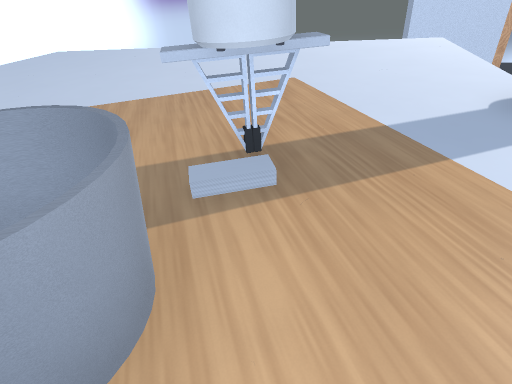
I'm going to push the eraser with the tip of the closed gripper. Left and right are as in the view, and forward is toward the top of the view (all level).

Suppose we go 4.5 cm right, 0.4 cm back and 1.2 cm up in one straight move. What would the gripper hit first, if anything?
Nothing
